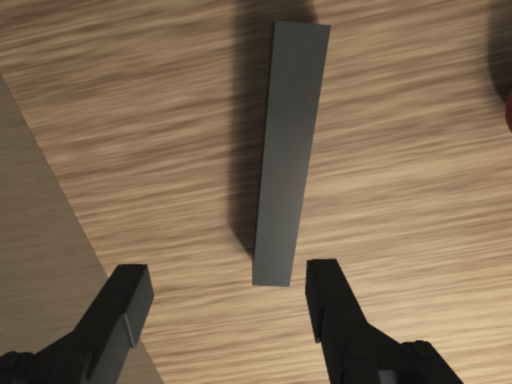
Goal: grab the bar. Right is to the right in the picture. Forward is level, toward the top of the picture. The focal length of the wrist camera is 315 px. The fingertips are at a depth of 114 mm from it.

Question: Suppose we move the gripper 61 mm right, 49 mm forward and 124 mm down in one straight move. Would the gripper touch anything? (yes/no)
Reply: yes

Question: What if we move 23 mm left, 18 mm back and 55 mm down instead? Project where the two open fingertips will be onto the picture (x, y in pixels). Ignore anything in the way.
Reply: [142, 236] and [245, 233]

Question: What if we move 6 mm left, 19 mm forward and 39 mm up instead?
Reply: [63, 338] and [311, 331]

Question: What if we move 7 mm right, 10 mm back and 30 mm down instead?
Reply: [187, 251] and [308, 248]

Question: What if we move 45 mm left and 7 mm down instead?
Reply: [38, 269] and [186, 265]
